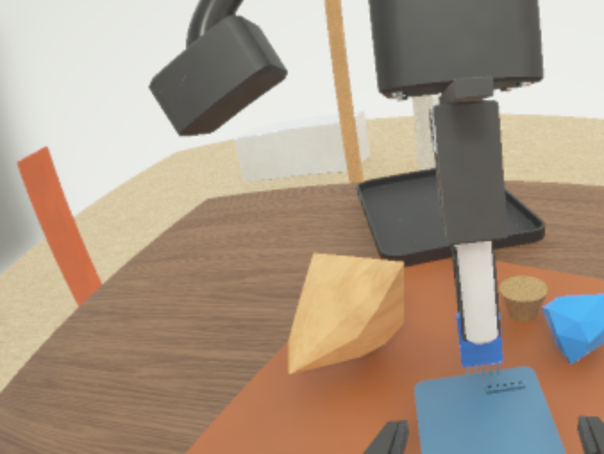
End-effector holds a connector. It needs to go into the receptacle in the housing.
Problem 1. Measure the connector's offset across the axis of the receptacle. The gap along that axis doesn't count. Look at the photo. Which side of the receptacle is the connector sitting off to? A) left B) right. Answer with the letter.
A

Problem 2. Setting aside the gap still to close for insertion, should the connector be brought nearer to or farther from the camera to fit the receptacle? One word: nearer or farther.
nearer

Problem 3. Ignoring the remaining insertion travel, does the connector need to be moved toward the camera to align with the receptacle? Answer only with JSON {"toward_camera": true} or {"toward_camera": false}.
{"toward_camera": true}

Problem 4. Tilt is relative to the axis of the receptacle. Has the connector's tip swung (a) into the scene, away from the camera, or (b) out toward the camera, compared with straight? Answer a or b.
b

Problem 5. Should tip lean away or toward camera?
away
